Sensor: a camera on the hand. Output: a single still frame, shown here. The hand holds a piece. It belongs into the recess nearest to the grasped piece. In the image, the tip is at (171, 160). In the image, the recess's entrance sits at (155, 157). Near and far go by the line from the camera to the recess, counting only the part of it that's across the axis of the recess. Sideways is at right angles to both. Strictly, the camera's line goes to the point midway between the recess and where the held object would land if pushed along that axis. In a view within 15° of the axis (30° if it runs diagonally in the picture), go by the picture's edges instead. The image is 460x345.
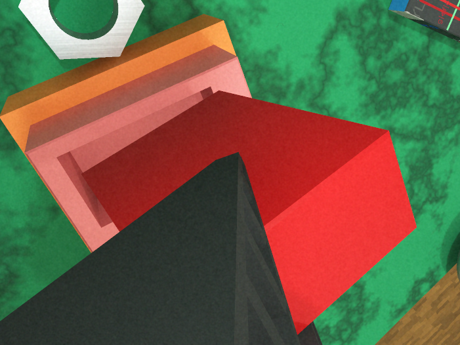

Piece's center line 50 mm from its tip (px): (247, 213)
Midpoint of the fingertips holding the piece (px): (254, 212)
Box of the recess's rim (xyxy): [56, 86, 239, 227]
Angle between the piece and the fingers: 33°
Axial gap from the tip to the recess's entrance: 16.0 mm
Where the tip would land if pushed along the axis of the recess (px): (161, 143)
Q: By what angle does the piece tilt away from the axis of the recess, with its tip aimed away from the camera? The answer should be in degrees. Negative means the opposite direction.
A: 3
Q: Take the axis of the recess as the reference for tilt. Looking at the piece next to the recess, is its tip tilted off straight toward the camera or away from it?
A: Its tip is tilted off away from the camera.
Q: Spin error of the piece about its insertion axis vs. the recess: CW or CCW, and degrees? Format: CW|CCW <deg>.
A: CCW 3
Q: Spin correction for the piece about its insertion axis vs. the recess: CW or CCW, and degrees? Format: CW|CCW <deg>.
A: CW 3
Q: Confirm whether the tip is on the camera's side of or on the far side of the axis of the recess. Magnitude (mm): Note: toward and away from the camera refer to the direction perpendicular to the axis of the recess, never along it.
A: Camera's side, 3.7 mm
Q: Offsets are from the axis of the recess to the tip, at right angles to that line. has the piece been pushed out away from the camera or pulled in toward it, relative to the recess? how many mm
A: pulled in toward the camera, 3.7 mm
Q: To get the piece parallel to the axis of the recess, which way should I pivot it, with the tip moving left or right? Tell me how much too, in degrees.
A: Right, 10°
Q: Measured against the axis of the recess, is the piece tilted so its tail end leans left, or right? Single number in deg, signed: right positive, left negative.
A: 10
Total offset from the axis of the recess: 5.6 mm
